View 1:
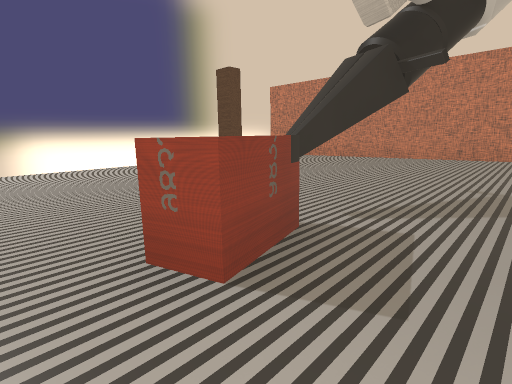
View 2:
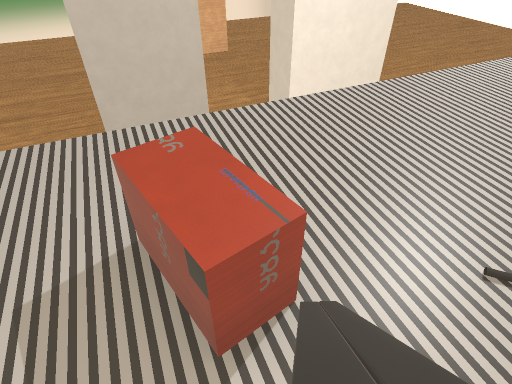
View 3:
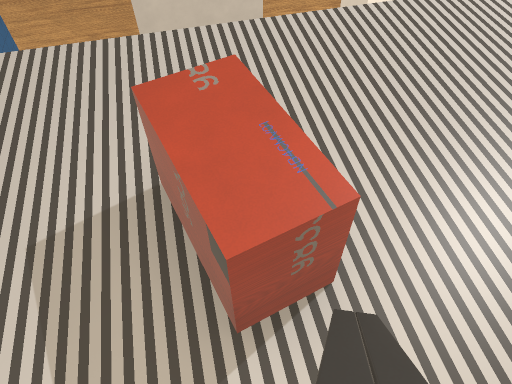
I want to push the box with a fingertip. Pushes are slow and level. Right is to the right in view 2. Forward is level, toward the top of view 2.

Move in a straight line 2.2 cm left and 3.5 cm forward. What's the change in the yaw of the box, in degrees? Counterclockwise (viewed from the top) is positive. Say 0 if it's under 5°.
0
